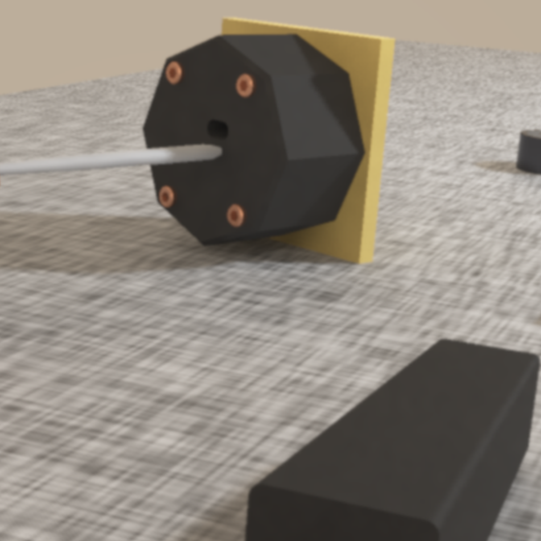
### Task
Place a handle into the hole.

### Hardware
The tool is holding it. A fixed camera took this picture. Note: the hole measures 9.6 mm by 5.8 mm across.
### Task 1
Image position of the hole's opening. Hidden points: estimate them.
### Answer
[217, 129]
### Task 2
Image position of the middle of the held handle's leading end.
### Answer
[216, 151]
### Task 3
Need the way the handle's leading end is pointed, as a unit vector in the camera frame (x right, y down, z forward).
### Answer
[0.75, -0.14, 0.65]
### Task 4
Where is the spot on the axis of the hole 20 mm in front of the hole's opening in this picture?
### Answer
[169, 133]
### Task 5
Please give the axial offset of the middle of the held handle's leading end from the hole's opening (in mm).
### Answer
2.3
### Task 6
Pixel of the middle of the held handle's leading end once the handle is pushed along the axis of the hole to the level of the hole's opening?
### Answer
[221, 150]
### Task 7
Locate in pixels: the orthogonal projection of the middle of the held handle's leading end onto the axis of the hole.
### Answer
[212, 130]
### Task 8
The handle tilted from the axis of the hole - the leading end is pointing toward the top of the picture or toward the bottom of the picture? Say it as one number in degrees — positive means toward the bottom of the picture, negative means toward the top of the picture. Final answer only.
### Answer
0
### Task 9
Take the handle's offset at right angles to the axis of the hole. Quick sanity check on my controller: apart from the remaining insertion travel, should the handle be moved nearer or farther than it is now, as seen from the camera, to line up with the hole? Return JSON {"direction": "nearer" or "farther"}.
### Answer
{"direction": "farther"}
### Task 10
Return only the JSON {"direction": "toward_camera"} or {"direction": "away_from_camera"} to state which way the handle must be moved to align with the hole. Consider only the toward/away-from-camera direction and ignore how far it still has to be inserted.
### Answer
{"direction": "away_from_camera"}
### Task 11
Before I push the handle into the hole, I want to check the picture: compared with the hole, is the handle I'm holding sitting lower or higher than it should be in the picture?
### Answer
lower
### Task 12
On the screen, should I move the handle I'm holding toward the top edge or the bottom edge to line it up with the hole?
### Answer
top
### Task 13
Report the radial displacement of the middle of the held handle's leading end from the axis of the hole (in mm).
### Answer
6.6
